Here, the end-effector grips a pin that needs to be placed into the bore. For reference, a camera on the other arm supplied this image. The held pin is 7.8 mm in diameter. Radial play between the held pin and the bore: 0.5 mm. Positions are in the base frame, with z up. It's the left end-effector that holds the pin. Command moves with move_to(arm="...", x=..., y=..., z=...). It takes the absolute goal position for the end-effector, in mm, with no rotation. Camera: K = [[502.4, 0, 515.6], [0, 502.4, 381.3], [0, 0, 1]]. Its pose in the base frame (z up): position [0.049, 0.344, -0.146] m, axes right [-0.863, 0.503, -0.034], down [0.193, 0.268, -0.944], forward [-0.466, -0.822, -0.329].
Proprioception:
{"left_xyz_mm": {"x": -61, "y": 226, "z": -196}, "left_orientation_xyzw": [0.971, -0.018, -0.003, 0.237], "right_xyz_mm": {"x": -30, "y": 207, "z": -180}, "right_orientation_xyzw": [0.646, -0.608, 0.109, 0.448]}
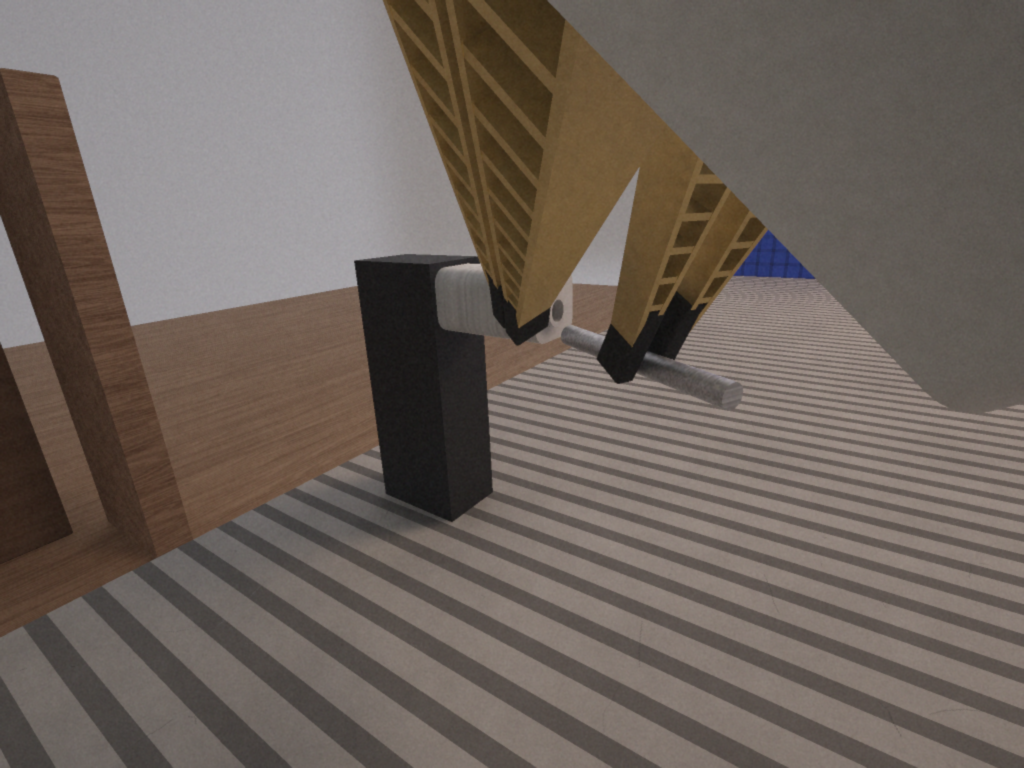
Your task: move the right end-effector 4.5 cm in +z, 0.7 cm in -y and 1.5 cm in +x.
move_to(arm="right", x=-15, y=200, z=-135)
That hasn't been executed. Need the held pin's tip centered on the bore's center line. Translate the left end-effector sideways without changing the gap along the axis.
move_to(arm="left", x=-61, y=226, z=-187)
